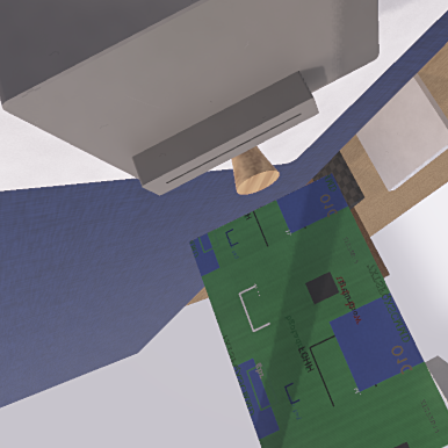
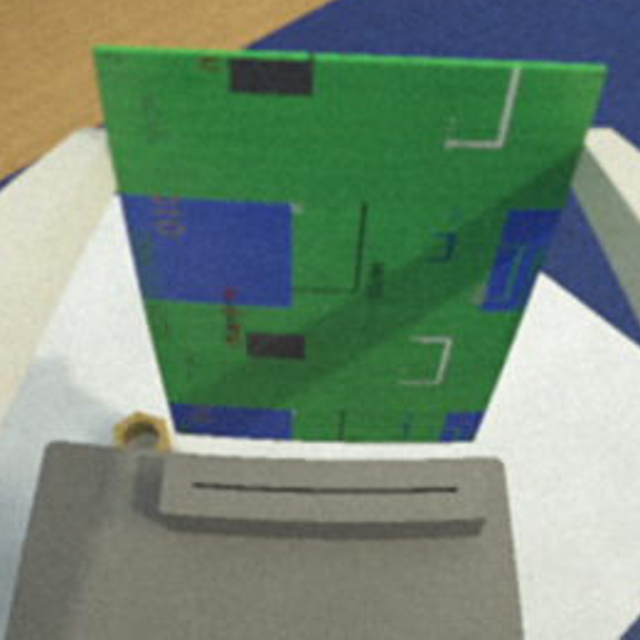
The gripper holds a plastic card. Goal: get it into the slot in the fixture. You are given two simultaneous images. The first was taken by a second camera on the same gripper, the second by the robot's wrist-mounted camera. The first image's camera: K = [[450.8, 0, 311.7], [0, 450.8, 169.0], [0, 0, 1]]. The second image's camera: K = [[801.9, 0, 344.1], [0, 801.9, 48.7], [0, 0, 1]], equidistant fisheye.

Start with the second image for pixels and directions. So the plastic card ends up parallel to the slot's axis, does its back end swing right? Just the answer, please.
no

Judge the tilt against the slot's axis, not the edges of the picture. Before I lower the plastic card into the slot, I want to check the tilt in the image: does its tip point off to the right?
No

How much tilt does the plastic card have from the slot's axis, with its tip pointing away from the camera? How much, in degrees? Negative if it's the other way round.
0
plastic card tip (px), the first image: [260, 207]
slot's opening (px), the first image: [233, 148]
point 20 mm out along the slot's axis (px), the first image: [255, 196]
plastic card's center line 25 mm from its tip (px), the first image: [289, 275]
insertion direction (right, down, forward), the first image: [-0.43, -0.84, 0.32]
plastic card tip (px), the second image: [325, 441]
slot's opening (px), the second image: [324, 490]
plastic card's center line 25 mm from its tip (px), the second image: [330, 372]
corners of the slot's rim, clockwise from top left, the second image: [197, 482], [451, 486], [452, 492], [197, 487]
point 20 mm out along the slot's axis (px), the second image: [324, 451]
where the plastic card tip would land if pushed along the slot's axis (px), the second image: [324, 490]
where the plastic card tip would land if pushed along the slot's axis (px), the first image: [233, 148]
